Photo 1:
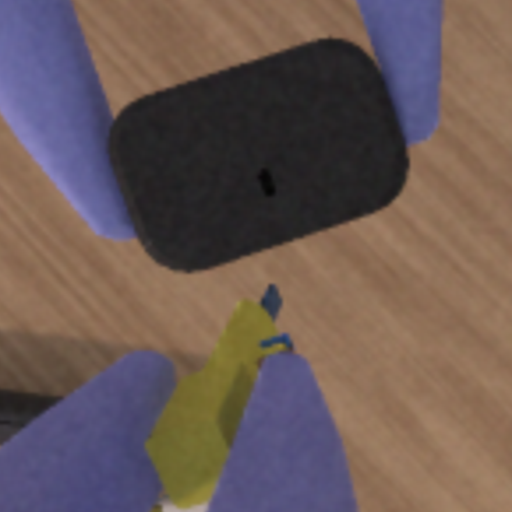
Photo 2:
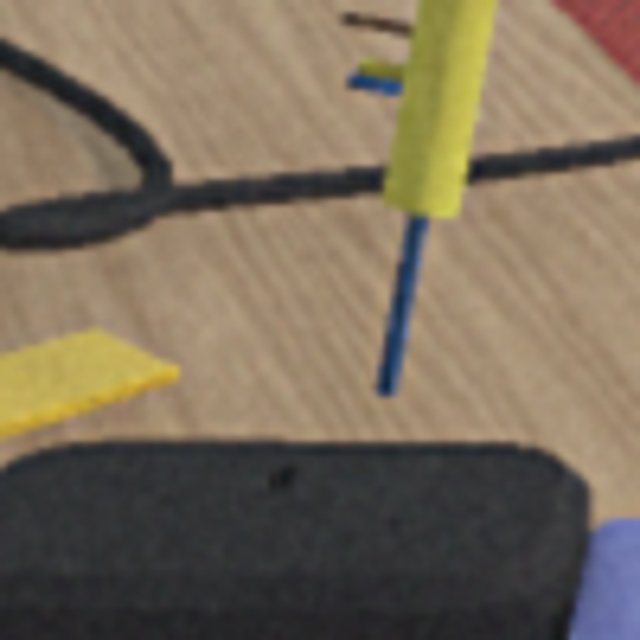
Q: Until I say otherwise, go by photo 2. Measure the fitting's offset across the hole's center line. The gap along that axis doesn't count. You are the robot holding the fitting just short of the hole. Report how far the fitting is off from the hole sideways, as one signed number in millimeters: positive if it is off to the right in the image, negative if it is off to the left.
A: +7.0 mm

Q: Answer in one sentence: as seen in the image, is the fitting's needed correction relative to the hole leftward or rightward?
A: Its needed correction is leftward.

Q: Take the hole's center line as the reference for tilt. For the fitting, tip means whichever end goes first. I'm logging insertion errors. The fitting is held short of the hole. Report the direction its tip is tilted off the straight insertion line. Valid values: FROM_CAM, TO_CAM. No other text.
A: TO_CAM

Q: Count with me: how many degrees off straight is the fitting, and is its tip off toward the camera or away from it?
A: 11 degrees, toward the camera.

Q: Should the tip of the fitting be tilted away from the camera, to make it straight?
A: Yes

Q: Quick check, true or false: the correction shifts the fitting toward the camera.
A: True

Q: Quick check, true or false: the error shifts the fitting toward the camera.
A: False

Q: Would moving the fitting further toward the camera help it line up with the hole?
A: Yes

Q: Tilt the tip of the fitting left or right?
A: Right

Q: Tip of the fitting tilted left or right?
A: Left

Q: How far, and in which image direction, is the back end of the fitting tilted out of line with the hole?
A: 13° to the right
